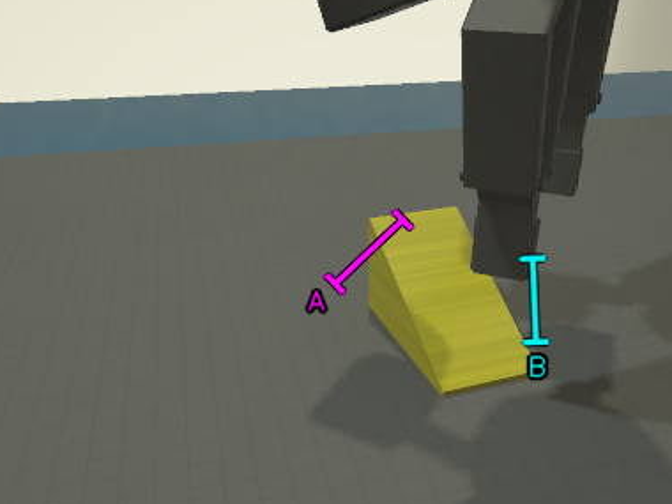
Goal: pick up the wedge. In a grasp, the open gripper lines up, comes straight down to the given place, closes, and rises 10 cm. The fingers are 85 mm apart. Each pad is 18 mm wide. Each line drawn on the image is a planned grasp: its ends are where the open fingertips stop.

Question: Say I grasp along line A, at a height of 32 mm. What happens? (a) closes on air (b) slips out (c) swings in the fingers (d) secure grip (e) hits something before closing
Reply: b
